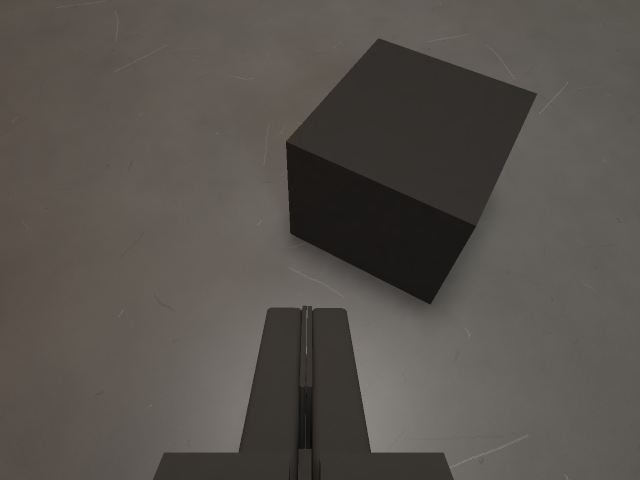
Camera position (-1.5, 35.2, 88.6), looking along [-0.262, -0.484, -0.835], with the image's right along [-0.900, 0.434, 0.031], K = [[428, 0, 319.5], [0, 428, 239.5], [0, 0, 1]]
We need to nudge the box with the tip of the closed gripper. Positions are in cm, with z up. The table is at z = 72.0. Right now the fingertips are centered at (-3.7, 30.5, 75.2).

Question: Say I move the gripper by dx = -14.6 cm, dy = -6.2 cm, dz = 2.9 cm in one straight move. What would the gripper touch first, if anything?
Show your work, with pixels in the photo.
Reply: Path of the gripper's tip: (306, 330) to (553, 47)
Height above the table: 3.2 cm to 6.1 cm
After 4.0 cm, a finger hits the box at (418, 222).
Answer: The box

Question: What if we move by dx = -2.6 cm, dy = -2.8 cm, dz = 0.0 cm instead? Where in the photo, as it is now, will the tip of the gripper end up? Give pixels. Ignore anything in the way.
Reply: (337, 239)

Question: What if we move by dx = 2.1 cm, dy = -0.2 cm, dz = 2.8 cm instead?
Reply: (231, 316)

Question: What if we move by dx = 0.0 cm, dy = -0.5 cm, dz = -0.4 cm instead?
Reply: (300, 324)
